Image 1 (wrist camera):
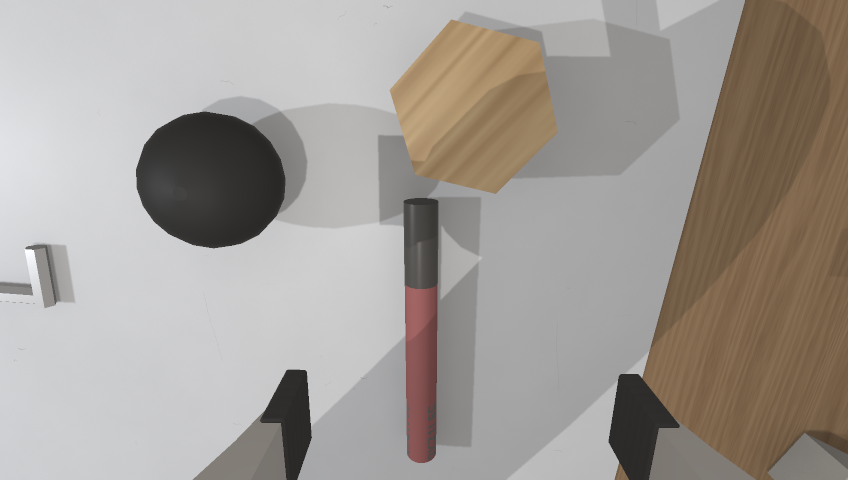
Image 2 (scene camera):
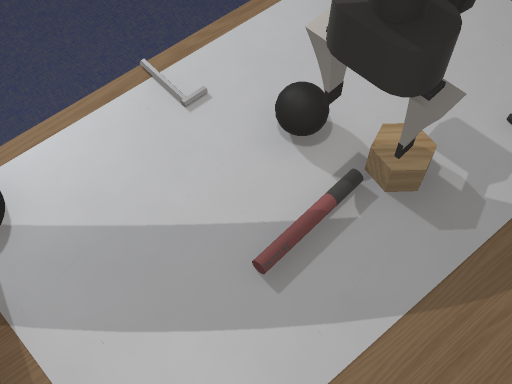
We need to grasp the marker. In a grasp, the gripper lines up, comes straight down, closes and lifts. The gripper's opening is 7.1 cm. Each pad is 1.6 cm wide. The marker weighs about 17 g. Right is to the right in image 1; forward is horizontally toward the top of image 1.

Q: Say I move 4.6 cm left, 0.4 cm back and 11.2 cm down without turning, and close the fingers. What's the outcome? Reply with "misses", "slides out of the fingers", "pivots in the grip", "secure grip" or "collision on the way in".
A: collision on the way in

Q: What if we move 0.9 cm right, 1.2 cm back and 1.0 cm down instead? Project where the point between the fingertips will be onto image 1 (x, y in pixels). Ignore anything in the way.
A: [491, 422]

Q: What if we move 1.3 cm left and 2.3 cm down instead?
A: [408, 353]

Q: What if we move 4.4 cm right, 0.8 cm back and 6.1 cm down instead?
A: [567, 319]

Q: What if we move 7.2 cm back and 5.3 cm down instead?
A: [446, 474]
